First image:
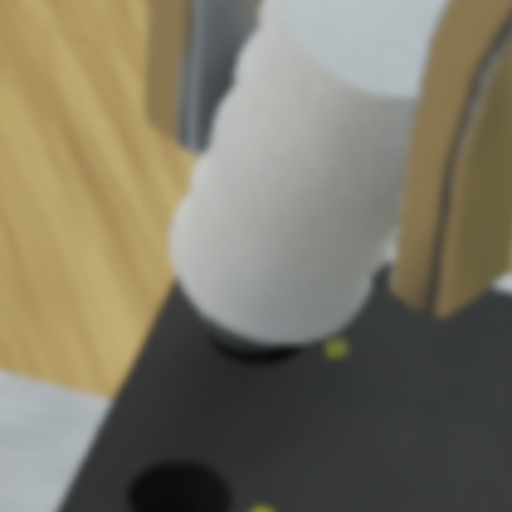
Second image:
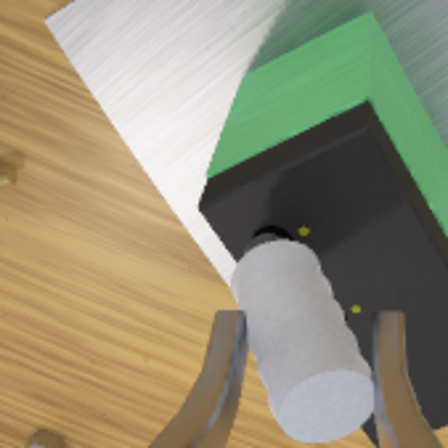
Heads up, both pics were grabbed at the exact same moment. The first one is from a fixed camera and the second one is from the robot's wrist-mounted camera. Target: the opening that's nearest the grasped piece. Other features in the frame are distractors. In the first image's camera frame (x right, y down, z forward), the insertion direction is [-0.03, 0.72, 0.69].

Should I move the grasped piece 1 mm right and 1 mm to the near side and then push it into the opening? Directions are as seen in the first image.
Not yet. Tilt the grasped piece's rear end 12 degrees left and 15 degrees to the far side, pivoting on its tip. Then make that move, and push it straight in.

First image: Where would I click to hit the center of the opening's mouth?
x=258, y=331

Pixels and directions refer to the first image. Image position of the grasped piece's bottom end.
x=243, y=313

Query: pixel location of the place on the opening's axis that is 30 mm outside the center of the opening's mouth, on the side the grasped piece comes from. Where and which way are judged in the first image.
x=277, y=73

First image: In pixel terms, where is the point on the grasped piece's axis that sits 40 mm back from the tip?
x=364, y=58

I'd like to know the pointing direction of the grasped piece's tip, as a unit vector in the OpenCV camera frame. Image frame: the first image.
[-0.22, 0.50, 0.84]

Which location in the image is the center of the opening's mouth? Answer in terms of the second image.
x=273, y=244

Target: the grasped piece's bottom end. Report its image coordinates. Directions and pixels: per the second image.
x=265, y=250

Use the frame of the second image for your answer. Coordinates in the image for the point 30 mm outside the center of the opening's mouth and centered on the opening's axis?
x=256, y=336

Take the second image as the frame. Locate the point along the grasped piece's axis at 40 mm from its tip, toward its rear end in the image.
x=317, y=381

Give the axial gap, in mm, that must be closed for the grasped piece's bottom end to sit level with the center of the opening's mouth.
1 mm

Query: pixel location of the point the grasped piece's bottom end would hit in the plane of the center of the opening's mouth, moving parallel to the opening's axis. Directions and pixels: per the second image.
x=265, y=246

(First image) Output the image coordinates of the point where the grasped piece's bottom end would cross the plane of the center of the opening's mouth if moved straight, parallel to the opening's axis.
x=243, y=324
